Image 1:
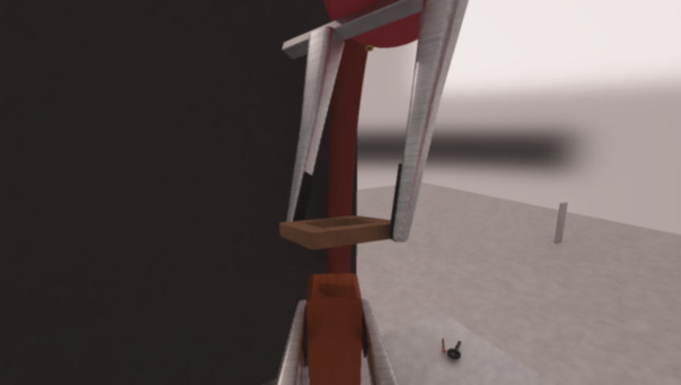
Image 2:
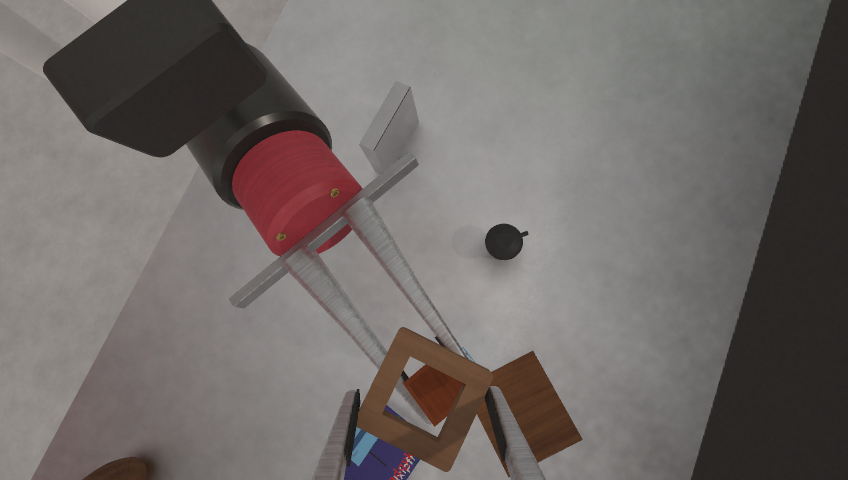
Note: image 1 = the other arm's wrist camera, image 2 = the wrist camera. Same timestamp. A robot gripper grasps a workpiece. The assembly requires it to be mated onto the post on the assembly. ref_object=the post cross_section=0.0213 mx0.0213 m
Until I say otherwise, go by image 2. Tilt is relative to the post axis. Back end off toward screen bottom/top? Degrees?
Toward screen bottom, 9°
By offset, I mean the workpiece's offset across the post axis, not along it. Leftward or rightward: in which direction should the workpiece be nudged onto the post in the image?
Rightward
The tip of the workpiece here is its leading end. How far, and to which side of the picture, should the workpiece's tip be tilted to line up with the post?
10° to the right
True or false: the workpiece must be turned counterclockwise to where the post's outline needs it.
False
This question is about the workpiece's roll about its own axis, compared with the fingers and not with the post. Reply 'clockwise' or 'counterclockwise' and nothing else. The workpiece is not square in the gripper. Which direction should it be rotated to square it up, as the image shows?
counterclockwise
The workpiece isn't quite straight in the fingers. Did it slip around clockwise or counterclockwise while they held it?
It slipped around clockwise, 28 degrees.
